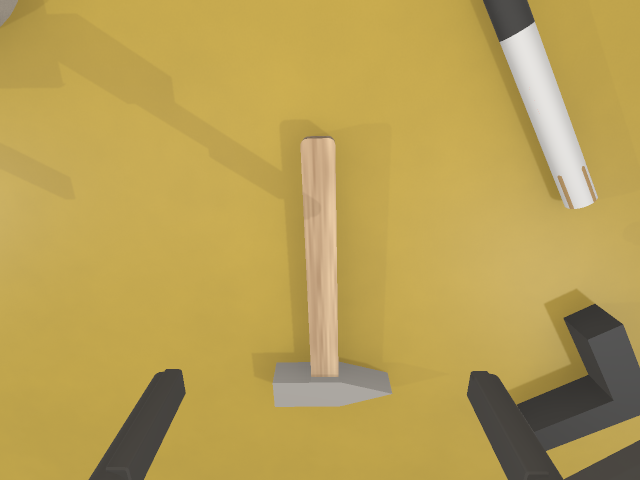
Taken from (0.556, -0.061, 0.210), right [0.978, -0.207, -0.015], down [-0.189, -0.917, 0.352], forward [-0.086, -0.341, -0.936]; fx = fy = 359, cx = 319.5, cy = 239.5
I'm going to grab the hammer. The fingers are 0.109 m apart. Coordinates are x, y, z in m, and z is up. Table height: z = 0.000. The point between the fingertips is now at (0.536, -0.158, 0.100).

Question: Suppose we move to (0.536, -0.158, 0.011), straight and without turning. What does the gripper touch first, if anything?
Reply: Nothing

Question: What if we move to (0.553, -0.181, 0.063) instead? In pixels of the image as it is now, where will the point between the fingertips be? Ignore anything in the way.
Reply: (368, 358)

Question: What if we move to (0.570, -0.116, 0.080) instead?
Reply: (389, 245)
